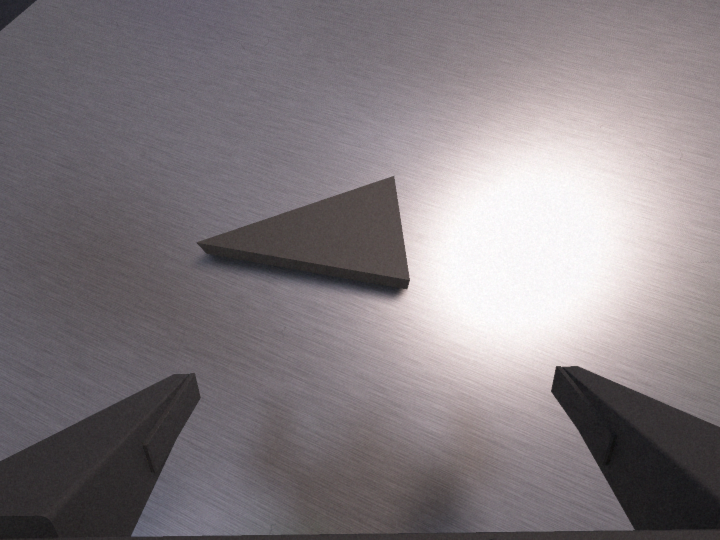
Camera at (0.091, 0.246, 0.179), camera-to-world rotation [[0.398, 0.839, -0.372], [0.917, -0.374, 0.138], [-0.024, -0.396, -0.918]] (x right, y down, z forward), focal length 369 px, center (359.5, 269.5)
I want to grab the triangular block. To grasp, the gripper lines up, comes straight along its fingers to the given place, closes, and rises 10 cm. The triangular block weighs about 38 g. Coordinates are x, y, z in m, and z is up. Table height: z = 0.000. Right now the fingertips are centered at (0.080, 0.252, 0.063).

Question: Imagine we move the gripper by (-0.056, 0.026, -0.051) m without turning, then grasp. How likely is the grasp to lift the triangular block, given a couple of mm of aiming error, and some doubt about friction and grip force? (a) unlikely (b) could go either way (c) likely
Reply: b

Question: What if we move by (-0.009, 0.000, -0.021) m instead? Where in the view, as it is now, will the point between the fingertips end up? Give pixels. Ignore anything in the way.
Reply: (363, 364)

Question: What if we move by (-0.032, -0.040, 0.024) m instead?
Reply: (182, 315)

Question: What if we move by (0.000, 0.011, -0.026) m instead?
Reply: (401, 377)

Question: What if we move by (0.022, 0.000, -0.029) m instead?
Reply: (399, 451)

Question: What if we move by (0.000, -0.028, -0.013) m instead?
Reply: (294, 422)

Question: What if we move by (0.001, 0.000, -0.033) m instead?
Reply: (374, 395)

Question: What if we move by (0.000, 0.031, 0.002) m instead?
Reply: (464, 339)

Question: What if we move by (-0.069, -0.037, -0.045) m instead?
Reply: (241, 286)
